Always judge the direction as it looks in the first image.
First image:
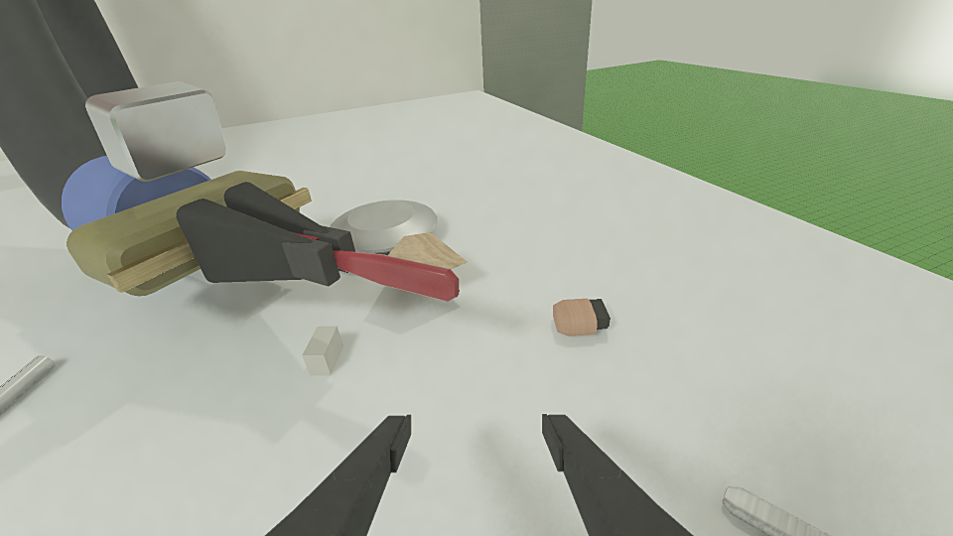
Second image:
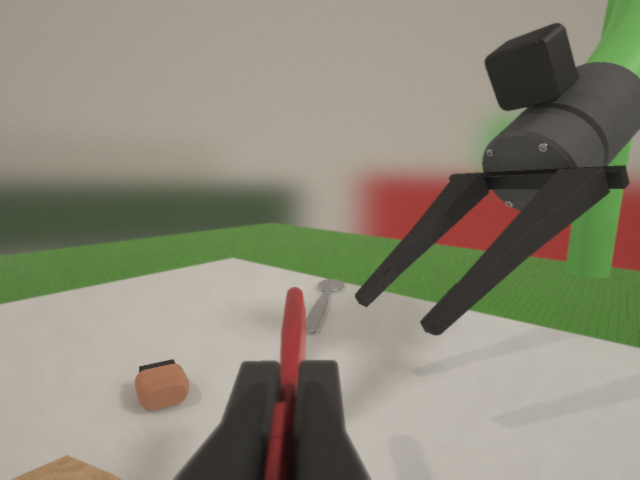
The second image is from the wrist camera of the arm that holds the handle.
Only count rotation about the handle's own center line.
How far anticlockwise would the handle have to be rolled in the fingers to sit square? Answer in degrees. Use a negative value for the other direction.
7
